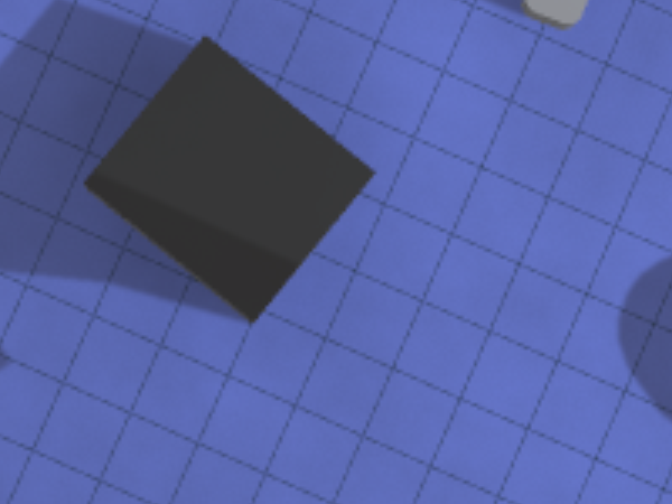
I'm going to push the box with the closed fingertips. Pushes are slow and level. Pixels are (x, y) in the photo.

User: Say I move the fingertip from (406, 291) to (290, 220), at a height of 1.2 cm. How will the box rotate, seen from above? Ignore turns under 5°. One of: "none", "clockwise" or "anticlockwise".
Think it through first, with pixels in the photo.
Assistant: In the photo, it goes mostly left.
The center of mass is at (229, 182).
The push's line passes through the center of mass.
Pushing left, through the center of mass, slides it with almost no turn.
Answer: none
